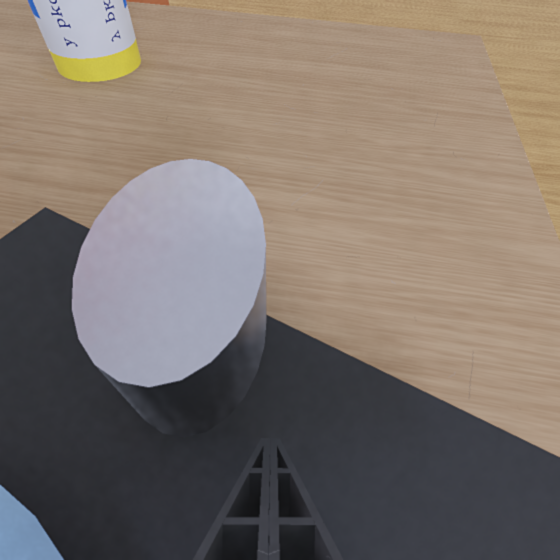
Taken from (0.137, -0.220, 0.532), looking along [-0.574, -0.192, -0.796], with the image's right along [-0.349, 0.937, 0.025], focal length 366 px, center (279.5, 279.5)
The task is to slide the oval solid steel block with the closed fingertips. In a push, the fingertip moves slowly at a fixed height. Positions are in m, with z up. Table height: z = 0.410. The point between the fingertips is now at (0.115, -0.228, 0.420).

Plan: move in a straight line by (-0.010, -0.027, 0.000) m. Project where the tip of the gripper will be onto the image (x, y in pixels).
(200, 387)

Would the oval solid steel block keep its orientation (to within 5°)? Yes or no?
No
